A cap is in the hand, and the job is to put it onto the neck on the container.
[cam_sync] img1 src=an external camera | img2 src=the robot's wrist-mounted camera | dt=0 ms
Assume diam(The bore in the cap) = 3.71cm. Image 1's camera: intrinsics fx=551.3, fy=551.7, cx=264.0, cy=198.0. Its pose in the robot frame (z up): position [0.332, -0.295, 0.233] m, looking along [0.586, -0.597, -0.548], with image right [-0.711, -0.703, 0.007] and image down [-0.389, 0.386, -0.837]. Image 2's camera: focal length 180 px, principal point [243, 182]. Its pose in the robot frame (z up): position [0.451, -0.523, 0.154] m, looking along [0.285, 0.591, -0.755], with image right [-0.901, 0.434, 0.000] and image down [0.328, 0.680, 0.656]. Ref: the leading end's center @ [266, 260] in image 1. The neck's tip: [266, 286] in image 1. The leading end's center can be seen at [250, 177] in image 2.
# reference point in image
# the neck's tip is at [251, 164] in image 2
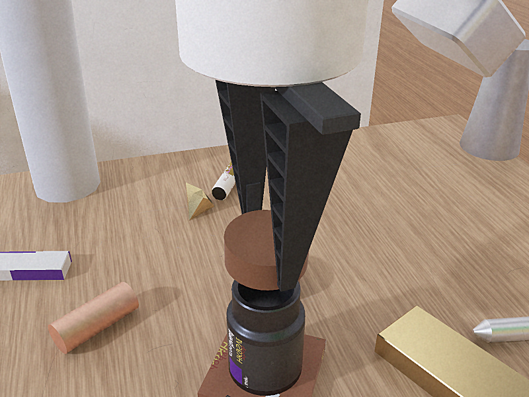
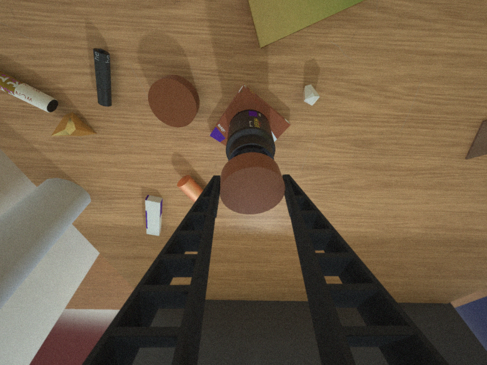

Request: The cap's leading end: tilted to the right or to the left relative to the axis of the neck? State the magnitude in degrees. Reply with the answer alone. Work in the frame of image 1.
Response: Left, 1°
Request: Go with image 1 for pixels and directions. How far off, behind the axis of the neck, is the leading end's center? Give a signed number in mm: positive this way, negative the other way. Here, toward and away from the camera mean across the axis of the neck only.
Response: 1.1
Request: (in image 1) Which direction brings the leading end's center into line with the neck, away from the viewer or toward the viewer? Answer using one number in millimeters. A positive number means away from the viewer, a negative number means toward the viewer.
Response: -1.1
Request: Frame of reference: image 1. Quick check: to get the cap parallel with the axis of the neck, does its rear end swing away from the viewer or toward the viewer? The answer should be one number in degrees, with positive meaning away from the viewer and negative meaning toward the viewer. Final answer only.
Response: 3
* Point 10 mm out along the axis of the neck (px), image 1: [266, 271]
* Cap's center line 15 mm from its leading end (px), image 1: [267, 237]
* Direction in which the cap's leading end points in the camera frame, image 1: [-0.03, 0.80, 0.59]
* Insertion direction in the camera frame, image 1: [-0.01, 0.84, 0.55]
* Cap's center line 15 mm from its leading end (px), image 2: [252, 192]
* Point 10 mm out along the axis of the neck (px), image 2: [251, 172]
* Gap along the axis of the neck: 16.6 mm
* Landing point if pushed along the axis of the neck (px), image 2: [249, 164]
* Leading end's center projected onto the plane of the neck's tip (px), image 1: [265, 285]
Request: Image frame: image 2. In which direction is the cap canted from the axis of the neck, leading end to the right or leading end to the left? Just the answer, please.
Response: Left
